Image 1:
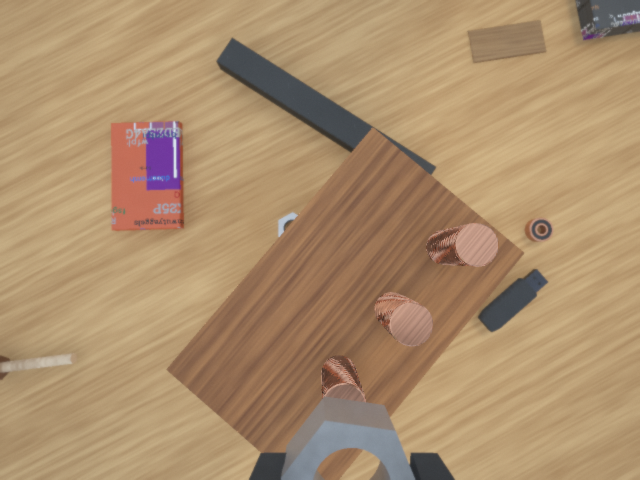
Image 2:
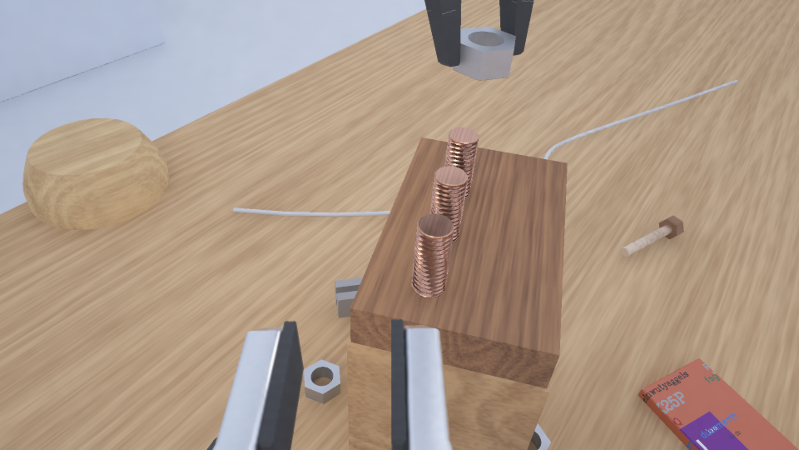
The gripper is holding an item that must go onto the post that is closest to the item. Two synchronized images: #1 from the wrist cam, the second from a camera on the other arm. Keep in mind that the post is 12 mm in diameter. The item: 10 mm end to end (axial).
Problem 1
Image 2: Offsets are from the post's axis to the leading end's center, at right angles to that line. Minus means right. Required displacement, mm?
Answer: 2.9 mm
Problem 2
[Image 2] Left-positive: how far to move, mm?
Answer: 2.9 mm
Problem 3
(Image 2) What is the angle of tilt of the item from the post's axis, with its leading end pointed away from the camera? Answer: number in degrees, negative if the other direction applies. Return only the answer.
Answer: 0
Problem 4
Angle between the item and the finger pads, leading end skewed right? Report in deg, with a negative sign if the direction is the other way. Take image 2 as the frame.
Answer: 0
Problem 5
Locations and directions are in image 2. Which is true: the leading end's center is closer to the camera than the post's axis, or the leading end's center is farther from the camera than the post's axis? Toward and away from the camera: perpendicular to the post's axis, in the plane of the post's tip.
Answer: Closer
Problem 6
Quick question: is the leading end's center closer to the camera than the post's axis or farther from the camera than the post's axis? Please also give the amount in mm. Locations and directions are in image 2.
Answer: Closer, 1.6 mm
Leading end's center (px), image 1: (347, 453)
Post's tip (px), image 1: (344, 405)
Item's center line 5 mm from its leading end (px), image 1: (349, 469)
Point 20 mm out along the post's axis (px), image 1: (350, 445)
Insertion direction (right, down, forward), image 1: [0.00, 0.05, 1.00]
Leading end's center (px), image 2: (481, 67)
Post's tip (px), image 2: (463, 134)
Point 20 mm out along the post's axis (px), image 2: (470, 86)
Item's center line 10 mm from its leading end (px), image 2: (486, 39)
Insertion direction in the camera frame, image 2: [-0.05, 0.75, 0.65]
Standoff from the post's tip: 28.6 mm
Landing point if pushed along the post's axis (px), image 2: (471, 137)
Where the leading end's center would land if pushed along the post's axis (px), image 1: (338, 394)
